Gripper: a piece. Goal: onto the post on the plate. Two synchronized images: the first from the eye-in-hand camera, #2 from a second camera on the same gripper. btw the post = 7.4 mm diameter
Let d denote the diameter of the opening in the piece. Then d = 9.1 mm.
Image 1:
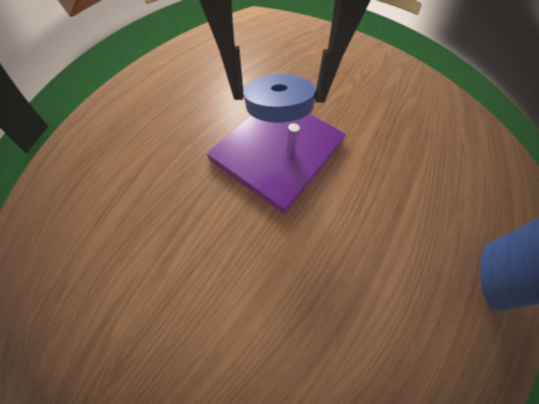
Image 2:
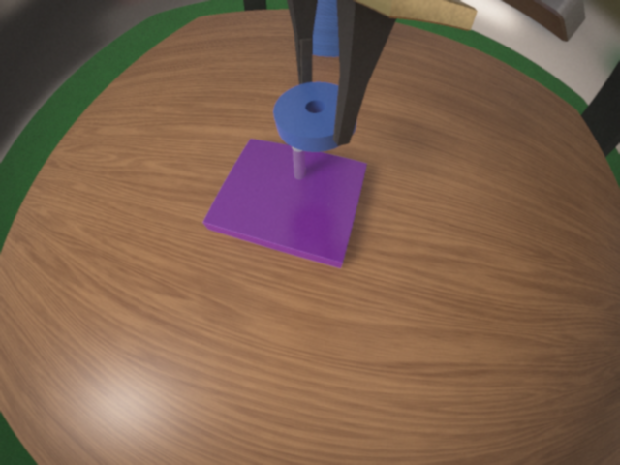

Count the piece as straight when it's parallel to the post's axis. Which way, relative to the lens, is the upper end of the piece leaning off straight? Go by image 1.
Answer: Away from the lens
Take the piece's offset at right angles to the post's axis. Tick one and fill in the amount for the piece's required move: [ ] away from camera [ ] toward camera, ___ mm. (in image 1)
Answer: Away from camera, 7.4 mm
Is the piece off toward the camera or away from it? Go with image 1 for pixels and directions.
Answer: toward
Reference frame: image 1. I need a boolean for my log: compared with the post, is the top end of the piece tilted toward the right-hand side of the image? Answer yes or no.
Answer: no
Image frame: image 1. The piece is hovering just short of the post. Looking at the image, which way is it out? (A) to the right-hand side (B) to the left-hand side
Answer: B
